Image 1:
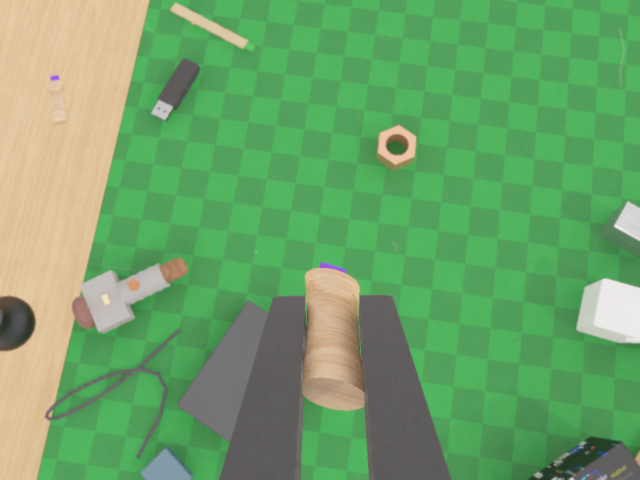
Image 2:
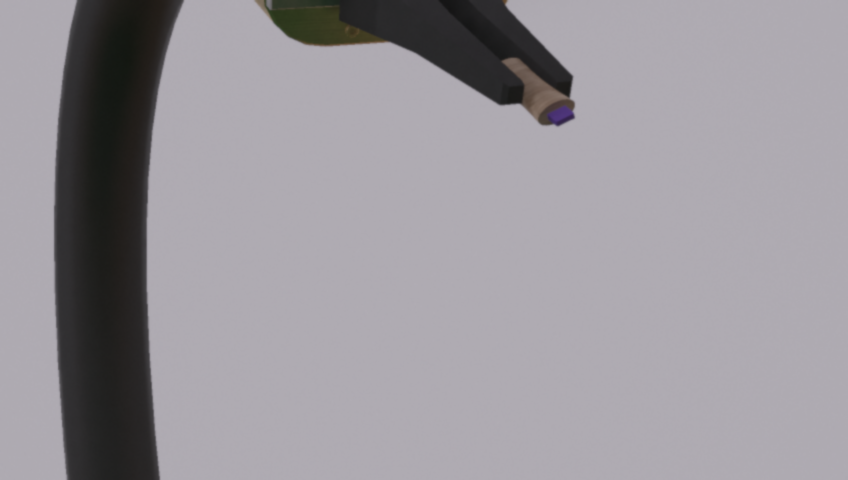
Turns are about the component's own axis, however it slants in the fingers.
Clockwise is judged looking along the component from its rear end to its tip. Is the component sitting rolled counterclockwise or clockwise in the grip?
Clockwise

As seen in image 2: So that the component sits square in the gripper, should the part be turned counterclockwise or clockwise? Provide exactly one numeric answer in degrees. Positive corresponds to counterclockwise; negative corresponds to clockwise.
-21.1
